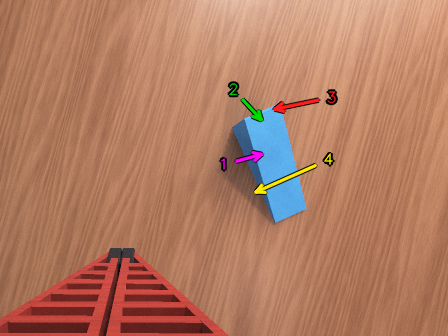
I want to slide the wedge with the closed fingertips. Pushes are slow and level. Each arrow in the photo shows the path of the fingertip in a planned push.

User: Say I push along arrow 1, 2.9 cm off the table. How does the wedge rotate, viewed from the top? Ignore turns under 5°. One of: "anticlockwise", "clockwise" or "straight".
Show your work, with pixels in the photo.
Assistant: The push goes from [236, 161] to [261, 154].
In the photo, it goes mostly right.
The center of mass is at [267, 152]. Projected to the push's height, it's at [271, 151].
The push's line passes through the center of mass.
Pushing right, through the center of mass, slides it with almost no turn.
Answer: straight
